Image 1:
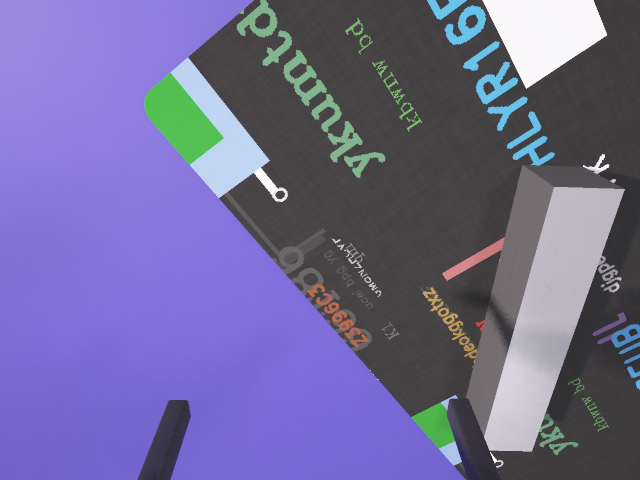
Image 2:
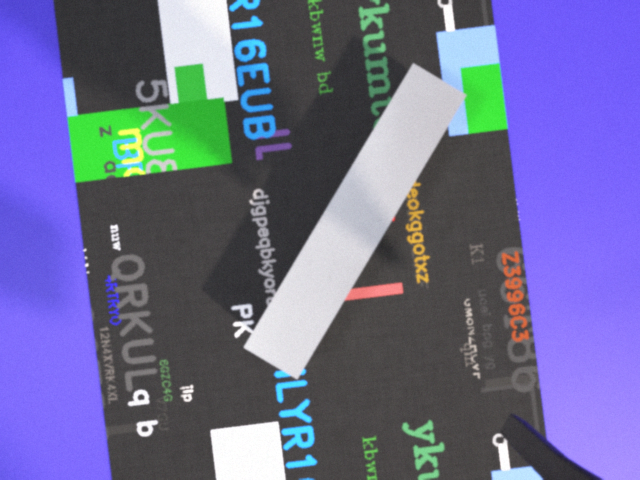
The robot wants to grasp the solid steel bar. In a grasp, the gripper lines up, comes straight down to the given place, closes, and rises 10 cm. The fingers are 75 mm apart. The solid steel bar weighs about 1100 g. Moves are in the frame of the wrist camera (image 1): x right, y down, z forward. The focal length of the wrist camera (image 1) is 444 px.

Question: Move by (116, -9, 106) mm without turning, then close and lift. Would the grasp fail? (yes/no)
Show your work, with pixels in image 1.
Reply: Open fingertips: (467, 316) and (608, 315)
Their height above the table: 9 mm
Way in: clear.
The fingers overlap it by 23 mm from their tips.
Width at the pads: 29 mm
Once gripped, the pads press on it head-on.
Weight: about 1100 g
Center of mass: (527, 320), 2 mm horizontally from the middle of where it's gripped
The pads can hold that.
Answer: no
